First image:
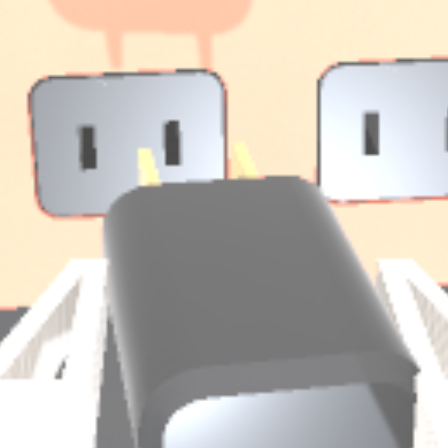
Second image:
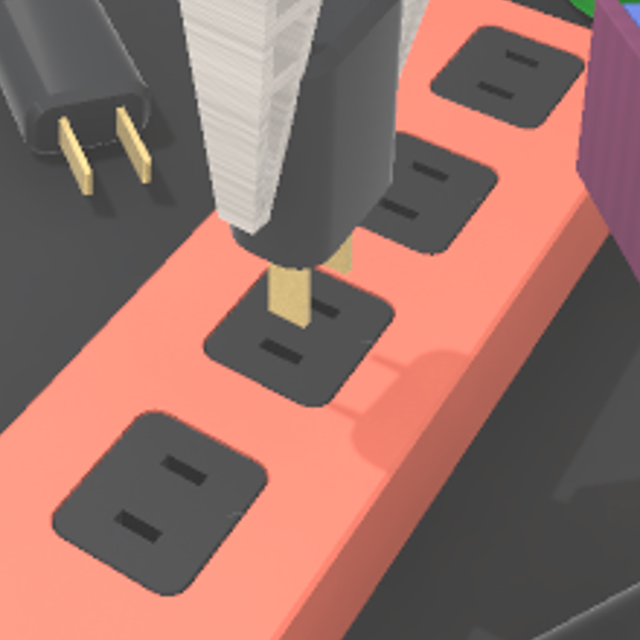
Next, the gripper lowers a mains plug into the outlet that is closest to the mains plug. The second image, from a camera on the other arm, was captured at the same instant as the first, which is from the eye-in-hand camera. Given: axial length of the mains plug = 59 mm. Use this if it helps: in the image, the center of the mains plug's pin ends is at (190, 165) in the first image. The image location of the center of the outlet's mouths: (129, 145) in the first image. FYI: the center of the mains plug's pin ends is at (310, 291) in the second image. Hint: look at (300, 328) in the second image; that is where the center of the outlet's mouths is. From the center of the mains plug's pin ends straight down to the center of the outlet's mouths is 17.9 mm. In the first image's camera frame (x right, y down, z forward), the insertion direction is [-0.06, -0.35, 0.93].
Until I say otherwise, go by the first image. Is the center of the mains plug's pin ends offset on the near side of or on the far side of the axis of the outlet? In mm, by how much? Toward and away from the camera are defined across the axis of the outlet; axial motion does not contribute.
Near side, 4.6 mm
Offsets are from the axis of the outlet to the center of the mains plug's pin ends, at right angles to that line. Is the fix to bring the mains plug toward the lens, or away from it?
Away from the lens, 4.6 mm.
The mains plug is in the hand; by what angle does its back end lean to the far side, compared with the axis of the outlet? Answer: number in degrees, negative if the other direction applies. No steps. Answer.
1
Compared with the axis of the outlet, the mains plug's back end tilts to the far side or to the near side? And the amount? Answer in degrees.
Far side, 1 degree
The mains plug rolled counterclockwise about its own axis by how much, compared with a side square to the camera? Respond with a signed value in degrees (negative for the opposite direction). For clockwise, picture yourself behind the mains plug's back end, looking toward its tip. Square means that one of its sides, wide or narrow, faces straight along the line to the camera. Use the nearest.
-18
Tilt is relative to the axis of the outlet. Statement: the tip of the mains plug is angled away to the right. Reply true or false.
false
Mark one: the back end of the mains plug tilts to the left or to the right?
right
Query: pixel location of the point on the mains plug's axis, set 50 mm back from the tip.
(270, 388)
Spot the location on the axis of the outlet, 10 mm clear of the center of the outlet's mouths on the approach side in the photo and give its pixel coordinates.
(130, 174)
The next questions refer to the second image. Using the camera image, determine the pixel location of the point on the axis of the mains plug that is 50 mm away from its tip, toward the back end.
(315, 49)
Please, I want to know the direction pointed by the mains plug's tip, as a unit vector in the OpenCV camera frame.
[0.08, 0.77, 0.63]
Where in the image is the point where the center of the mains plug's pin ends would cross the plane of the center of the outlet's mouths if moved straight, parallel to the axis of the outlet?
(301, 371)
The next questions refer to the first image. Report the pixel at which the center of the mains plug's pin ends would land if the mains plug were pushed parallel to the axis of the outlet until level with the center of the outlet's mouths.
(184, 113)
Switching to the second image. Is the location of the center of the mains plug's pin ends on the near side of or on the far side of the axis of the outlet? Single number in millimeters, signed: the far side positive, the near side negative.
-9.5
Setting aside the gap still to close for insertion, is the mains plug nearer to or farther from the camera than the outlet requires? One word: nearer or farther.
nearer
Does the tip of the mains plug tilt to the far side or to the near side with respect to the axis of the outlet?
Far side
